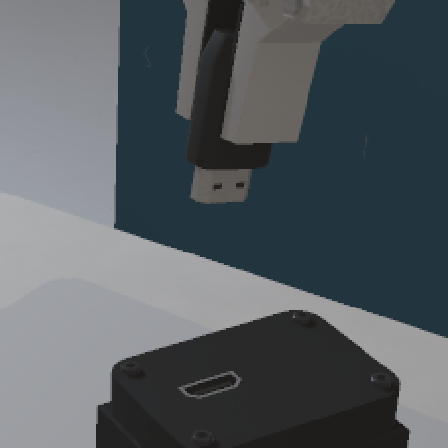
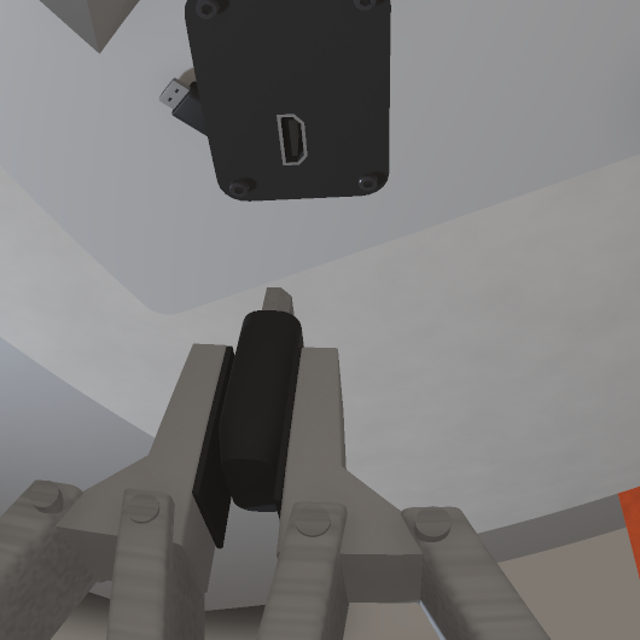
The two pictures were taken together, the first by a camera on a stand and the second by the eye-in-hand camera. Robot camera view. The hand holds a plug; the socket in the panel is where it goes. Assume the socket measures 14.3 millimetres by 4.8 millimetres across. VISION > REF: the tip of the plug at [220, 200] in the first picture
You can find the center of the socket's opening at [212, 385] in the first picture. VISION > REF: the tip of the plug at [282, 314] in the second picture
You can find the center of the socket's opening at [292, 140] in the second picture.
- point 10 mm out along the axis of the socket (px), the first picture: [214, 352]
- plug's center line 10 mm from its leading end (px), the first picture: [227, 158]
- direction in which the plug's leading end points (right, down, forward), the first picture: [-0.11, 0.91, 0.39]
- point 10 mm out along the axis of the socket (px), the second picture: [291, 167]
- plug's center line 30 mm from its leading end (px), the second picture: [260, 440]
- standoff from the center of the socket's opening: 51.7 mm
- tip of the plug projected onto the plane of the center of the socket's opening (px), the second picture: [291, 143]
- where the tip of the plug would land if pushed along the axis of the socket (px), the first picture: [208, 385]

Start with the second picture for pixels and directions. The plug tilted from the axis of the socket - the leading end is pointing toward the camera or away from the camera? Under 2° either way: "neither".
away

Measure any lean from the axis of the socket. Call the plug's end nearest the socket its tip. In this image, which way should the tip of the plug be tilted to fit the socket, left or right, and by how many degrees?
Left, 6 degrees

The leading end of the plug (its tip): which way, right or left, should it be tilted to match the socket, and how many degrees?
Left, 6°

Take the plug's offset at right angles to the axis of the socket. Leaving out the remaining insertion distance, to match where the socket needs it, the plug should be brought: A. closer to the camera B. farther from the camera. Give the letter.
A

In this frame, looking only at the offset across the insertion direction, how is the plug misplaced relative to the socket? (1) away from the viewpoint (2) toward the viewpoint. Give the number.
1

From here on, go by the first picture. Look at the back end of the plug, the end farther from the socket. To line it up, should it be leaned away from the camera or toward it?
Toward it

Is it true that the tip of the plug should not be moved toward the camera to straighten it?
Yes
